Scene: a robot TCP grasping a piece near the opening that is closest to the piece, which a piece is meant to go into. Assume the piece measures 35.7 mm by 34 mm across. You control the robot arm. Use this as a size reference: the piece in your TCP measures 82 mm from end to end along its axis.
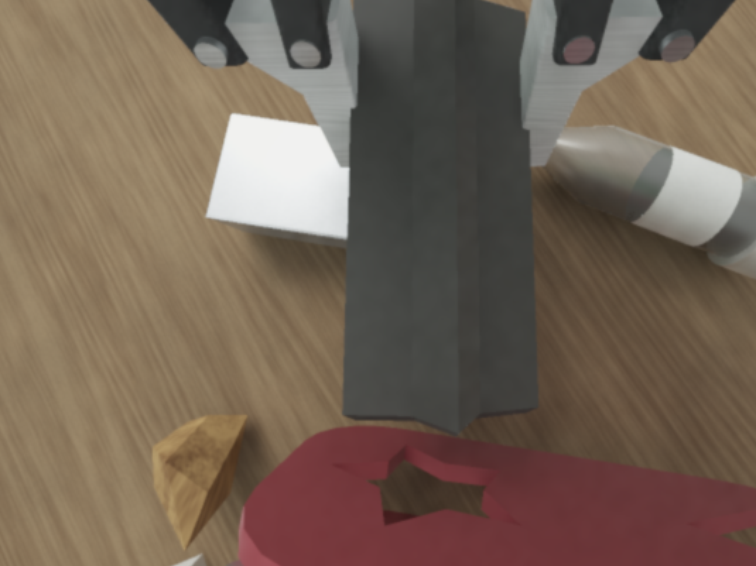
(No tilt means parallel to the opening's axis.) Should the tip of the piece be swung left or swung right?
It should be swung left.
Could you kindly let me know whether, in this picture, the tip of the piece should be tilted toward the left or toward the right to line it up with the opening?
The tip should be tilted toward the left.
